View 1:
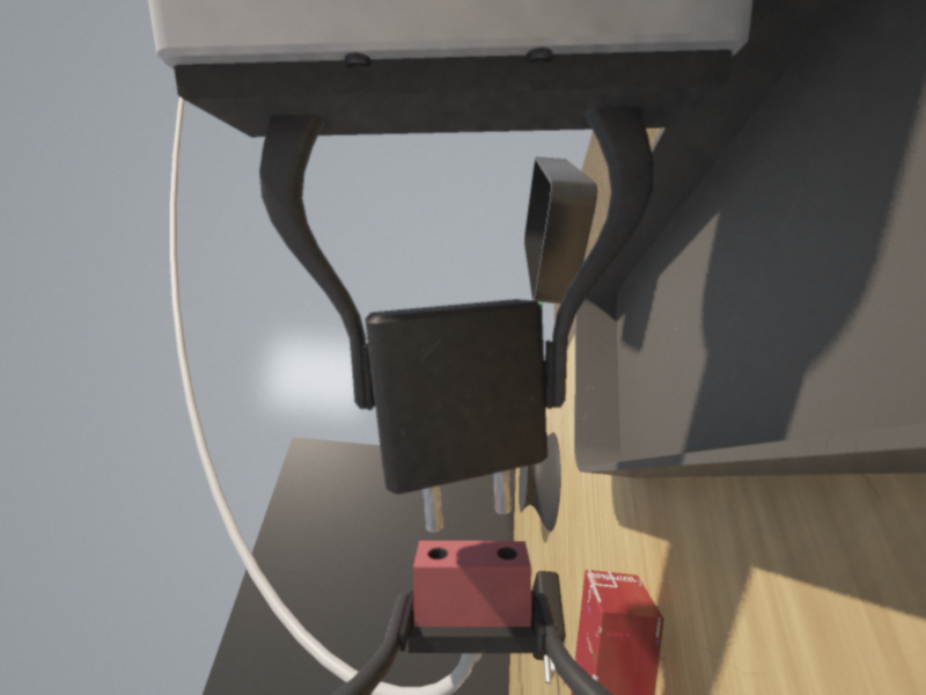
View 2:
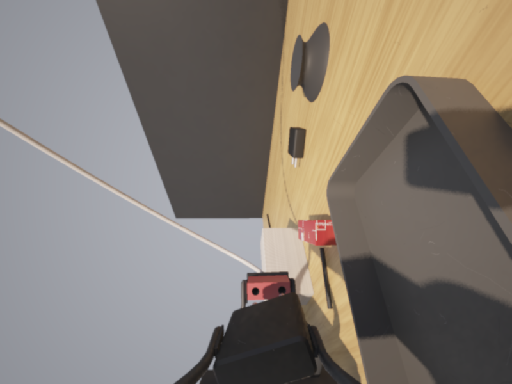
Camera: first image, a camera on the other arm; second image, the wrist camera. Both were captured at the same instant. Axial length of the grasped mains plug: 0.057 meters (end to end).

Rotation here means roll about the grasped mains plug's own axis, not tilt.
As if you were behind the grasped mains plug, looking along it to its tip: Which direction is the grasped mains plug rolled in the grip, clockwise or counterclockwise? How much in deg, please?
18° counterclockwise
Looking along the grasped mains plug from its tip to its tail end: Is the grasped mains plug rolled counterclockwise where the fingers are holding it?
No
